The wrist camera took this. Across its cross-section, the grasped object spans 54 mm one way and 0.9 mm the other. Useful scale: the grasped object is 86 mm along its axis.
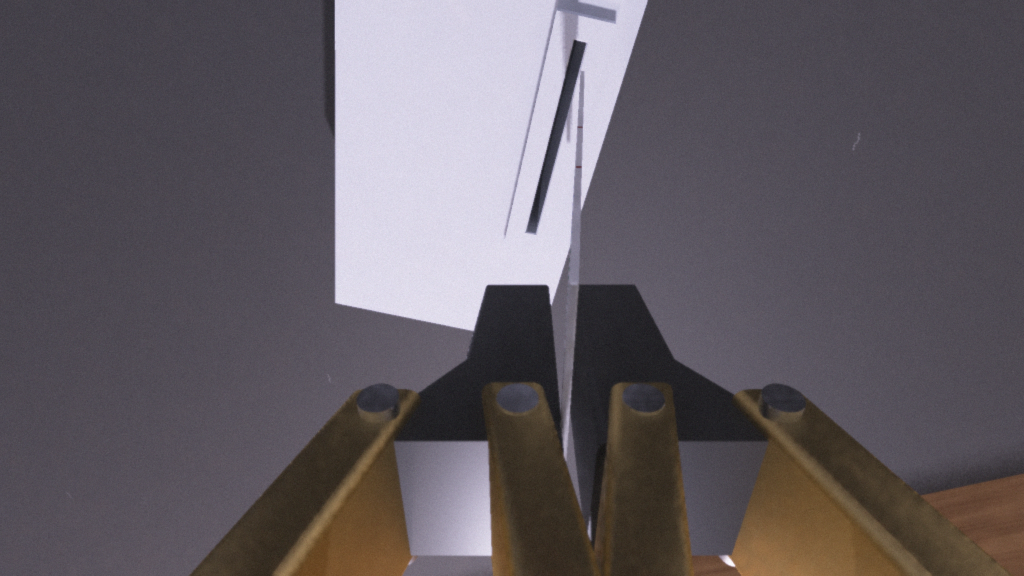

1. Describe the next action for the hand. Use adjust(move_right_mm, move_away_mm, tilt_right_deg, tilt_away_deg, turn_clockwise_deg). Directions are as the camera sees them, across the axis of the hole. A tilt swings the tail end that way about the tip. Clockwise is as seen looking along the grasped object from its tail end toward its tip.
adjust(-6.2, 0.4, 1, 7, 12)
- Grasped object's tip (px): (575,188)
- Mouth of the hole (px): (552,148)
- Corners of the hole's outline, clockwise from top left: (573,40), (586,42), (535,234), (525,232)
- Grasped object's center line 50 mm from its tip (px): (569,306)
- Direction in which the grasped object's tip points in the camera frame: [0.11, -0.53, 0.84]
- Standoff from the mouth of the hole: 21 mm
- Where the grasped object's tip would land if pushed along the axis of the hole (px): (576,147)
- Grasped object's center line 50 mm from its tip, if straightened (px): (572,335)
